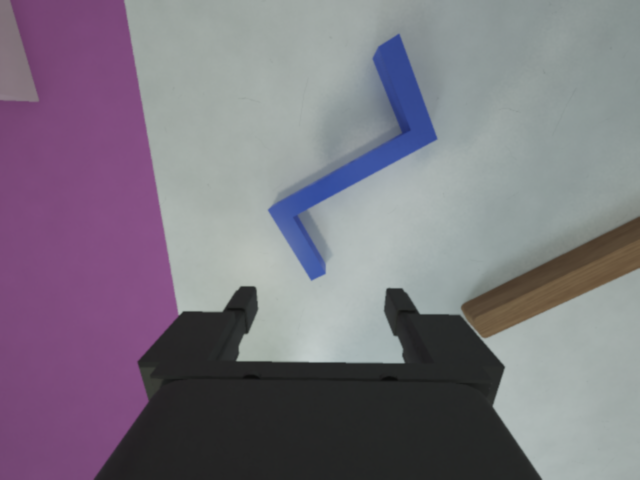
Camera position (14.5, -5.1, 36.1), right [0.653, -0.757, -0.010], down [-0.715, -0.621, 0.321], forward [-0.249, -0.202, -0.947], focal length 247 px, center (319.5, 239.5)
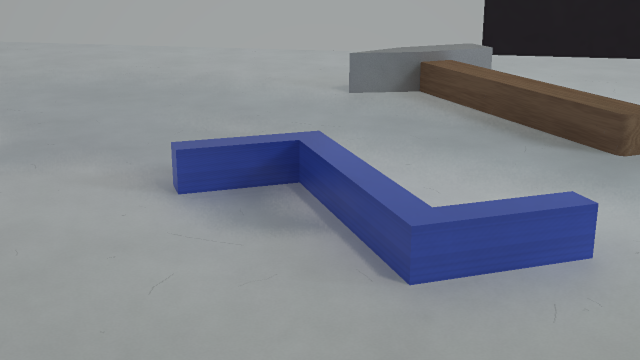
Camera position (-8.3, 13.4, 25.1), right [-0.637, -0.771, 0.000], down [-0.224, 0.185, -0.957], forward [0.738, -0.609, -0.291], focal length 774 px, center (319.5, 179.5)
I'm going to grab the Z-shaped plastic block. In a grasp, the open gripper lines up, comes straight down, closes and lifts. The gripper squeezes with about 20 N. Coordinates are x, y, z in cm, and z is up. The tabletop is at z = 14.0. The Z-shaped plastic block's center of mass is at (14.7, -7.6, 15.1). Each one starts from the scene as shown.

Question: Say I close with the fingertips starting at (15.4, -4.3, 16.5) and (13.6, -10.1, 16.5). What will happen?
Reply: The fingers miss it, and close on air.

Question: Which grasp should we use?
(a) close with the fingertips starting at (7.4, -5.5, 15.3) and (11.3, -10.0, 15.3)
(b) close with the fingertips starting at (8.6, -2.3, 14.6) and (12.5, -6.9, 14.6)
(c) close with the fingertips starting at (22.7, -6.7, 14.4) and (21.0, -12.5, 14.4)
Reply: (a)

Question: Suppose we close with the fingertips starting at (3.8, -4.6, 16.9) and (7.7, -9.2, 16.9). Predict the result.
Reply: The fingers miss it, and close on air.
